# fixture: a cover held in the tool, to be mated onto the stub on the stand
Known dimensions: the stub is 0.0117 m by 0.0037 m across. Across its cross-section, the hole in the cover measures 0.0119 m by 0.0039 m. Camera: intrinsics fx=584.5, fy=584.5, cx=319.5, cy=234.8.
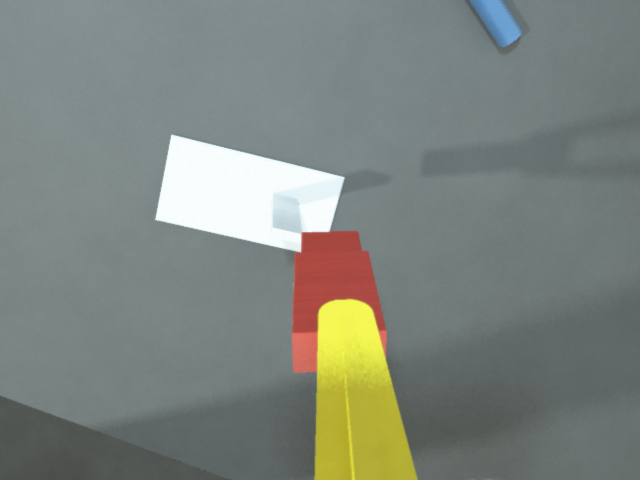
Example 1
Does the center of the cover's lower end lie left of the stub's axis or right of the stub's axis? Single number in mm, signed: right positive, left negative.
14.7
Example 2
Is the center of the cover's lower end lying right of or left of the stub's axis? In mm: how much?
14.7 mm right
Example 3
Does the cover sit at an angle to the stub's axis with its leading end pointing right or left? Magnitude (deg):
4° right
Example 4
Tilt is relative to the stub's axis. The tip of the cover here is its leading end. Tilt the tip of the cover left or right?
Left
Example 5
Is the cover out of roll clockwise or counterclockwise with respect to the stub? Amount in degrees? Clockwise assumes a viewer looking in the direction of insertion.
16° counterclockwise
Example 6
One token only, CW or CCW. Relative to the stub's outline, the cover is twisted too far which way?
CCW
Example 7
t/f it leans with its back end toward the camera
false
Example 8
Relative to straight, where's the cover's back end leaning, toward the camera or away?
It's leaning away from the camera.
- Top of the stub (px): (286, 235)
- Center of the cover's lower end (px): (329, 246)
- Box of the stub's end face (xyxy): [270, 227, 302, 243]
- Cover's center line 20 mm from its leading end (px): (332, 273)
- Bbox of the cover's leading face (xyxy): [301, 230, 358, 261]
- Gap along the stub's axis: 19.5 mm
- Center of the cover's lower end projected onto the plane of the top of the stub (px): (325, 229)
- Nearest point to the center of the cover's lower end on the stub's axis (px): (287, 253)
